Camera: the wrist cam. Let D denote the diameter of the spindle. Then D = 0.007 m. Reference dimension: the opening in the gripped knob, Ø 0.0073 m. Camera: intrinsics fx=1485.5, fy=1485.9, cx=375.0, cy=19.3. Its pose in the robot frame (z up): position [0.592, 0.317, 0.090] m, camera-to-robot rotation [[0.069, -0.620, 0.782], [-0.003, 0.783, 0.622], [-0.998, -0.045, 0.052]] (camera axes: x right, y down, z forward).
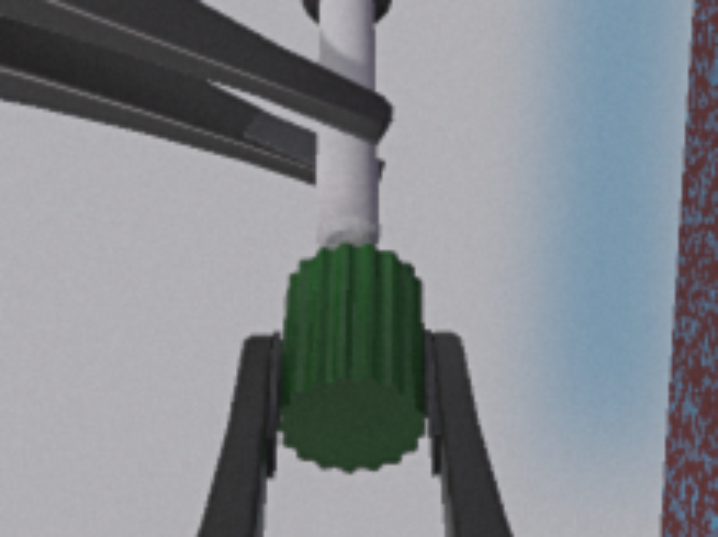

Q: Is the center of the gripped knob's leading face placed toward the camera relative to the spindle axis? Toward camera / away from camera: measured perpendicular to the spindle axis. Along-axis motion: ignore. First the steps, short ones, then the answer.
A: Leading end at (354, 291), spindle at (347, 244)
Gap along the axis ≈ 7.6 mm
Pushed straight on, it lands at (354, 234)
Its miss has a component of 10.0 px toward the camera
Scale that way ≈ 6.08 px/mm
Offset = 10.0 / 6.08 = 1.6 mm
Answer: Yes
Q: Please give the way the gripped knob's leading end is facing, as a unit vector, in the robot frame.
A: [1.00, 0.04, 0.06]
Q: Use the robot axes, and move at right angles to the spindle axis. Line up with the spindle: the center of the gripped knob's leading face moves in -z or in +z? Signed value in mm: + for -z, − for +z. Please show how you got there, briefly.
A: Move right ≈ -0.7 mm, along [0.09, 0.00, -1.00]
Move away from the camera ≈ 1.6 mm, along [0.05, 1.00, 0.01]
z: -0.7 × -1.0 + 1.6 × 0.01 = 0.7 mm
Answer: -0.7
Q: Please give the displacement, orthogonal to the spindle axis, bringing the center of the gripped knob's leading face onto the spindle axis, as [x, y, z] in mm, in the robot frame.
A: [0.0, 1.6, 0.7]
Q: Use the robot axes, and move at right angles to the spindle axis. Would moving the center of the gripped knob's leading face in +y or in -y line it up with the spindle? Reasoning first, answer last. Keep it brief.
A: Move right ≈ -0.7 mm, along [0.09, 0.00, -1.00]
Move away from the camera ≈ 1.6 mm, along [0.05, 1.00, 0.01]
y: -0.7 × 0.0 + 1.6 × 1.0 = 1.6 mm
Answer: +y
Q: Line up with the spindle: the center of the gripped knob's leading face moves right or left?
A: Left
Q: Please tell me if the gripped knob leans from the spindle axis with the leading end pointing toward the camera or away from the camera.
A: Away
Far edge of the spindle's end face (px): (347, 259)
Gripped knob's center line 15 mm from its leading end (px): (352, 408)
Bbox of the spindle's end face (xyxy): [325, 229, 370, 259]
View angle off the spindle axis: 50°
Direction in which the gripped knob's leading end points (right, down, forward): [0.01, -0.59, 0.81]
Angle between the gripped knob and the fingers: 14°
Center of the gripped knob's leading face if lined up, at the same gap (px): (348, 301)
